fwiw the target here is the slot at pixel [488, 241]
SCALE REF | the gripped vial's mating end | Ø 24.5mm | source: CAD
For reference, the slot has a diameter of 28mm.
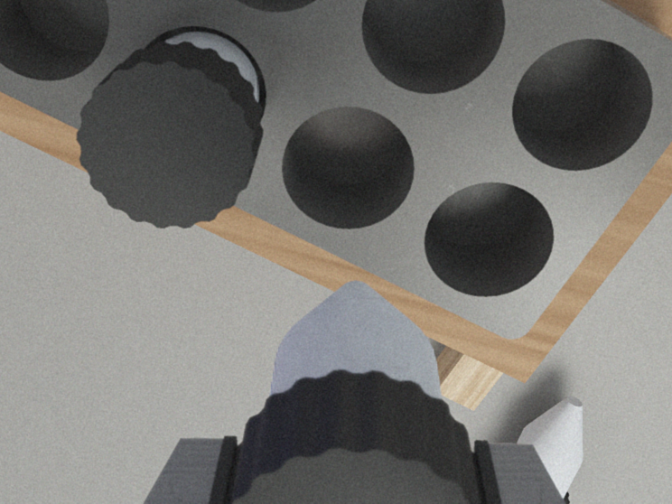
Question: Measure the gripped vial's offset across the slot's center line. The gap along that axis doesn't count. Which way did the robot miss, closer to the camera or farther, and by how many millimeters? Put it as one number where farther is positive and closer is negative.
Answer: -13 mm
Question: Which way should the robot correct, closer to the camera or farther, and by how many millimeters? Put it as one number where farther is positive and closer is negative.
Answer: +13 mm
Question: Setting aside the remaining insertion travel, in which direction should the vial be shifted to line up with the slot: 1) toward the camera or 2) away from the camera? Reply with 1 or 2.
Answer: 2
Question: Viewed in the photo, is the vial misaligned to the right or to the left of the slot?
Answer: Left
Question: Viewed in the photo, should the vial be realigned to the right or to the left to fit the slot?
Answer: Right
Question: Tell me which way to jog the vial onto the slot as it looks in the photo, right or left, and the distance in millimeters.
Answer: Right, 27 millimeters
